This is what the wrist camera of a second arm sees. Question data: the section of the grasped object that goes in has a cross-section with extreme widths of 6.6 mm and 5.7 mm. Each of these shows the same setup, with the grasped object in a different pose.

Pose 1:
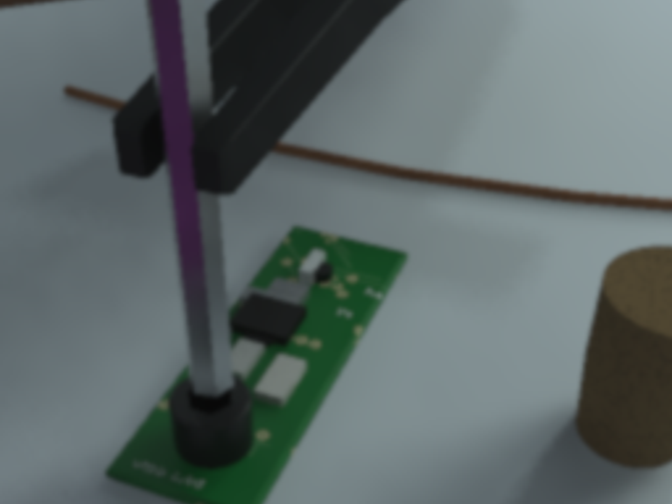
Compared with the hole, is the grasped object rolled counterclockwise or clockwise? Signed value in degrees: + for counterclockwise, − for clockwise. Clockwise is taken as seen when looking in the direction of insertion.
10
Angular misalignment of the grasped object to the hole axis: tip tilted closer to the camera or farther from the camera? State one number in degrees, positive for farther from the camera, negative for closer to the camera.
-3
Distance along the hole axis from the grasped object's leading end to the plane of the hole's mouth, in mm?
1.6 mm

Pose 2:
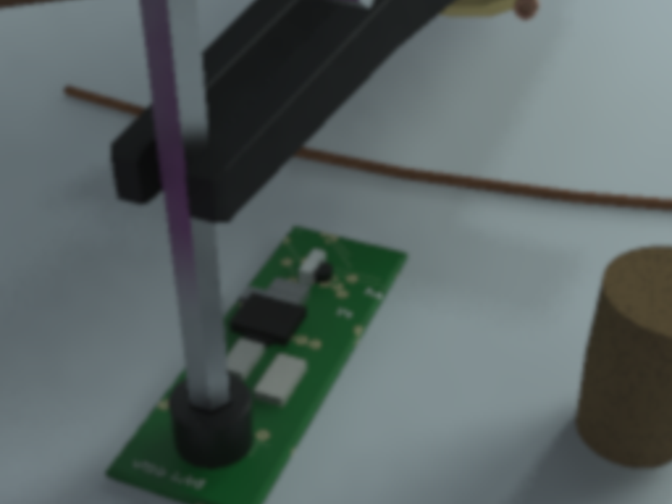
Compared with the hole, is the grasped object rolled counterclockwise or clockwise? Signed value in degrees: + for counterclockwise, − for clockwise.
0
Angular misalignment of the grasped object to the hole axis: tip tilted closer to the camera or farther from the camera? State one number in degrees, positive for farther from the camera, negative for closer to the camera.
0
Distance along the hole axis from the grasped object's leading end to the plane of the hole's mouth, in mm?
0.1 mm

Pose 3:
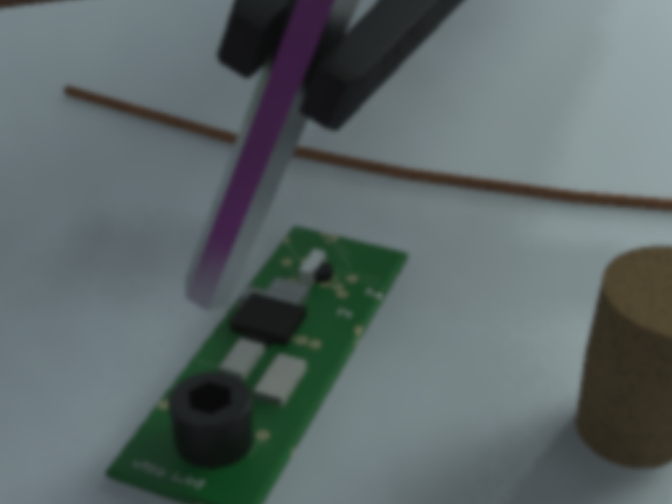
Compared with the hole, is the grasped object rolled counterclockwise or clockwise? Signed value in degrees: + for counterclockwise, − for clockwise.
0
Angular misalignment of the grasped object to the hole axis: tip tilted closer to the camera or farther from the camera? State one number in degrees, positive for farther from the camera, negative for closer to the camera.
10
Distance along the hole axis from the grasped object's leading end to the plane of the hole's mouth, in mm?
17.6 mm

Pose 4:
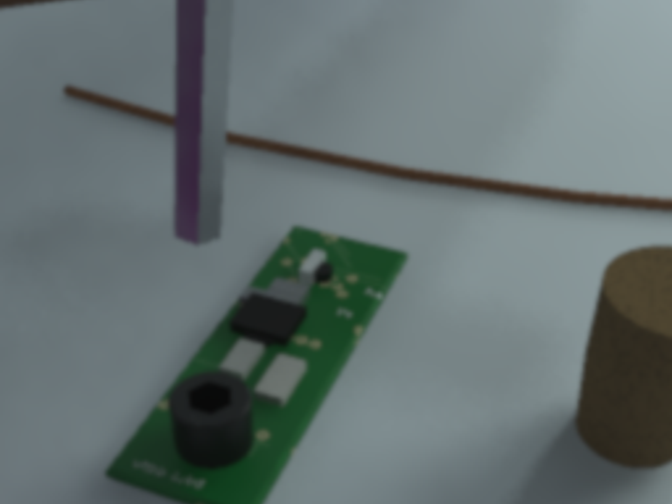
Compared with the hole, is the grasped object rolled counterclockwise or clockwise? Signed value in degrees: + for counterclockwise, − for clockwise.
-1
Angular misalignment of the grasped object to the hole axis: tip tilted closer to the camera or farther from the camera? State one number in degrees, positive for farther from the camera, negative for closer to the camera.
2
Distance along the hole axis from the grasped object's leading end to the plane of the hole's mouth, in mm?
27.4 mm

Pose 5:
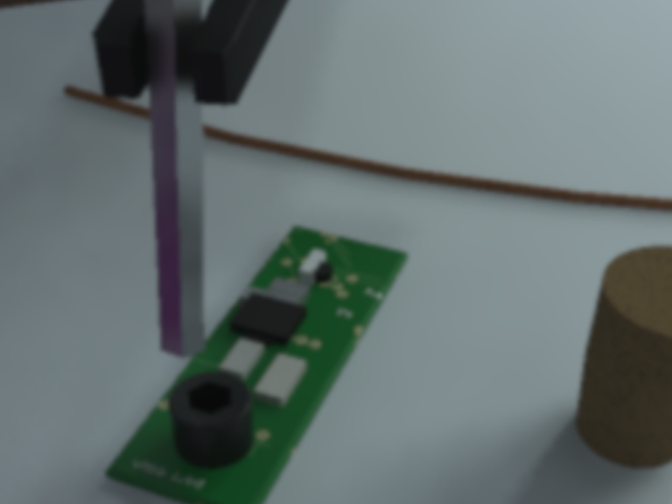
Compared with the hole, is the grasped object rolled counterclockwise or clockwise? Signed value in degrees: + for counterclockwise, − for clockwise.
-1
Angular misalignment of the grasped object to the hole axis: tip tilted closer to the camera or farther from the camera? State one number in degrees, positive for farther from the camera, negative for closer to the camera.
-6
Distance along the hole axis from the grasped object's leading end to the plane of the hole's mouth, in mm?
12.8 mm

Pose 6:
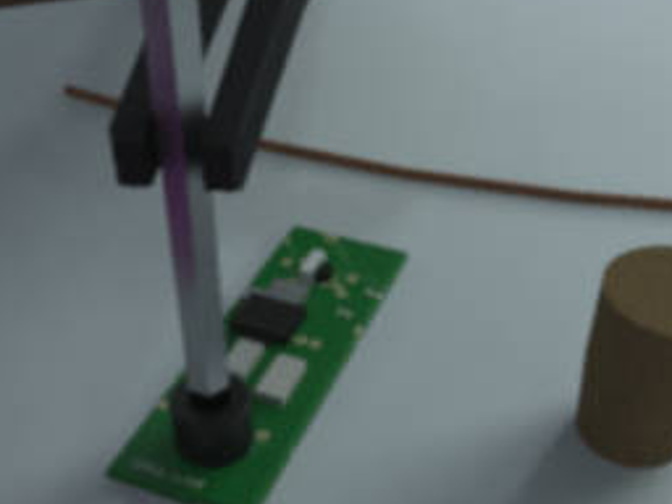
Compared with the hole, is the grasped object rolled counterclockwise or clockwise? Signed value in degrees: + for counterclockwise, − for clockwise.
0
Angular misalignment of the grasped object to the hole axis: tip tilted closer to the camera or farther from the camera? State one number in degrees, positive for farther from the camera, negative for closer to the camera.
0
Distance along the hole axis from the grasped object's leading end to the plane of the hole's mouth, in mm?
3.2 mm

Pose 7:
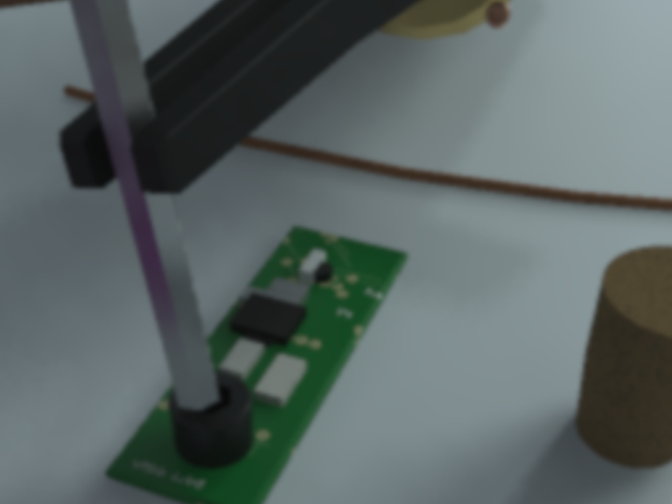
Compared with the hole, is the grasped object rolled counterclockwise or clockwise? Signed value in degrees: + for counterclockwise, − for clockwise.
1
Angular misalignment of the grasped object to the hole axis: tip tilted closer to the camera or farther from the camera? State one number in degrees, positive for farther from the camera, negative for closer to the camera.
-7
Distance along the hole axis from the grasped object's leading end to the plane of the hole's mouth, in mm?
2.0 mm

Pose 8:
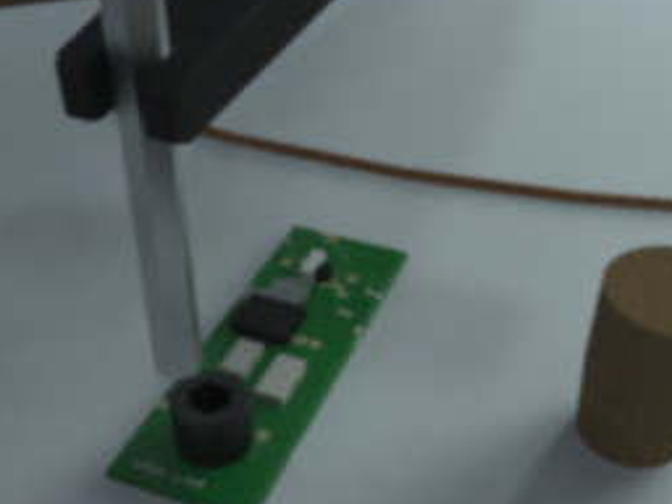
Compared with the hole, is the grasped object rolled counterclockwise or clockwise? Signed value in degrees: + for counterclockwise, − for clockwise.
-13
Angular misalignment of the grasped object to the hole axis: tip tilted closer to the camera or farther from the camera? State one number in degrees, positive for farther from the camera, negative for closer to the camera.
-6
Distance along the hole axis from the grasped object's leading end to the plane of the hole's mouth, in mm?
10.6 mm
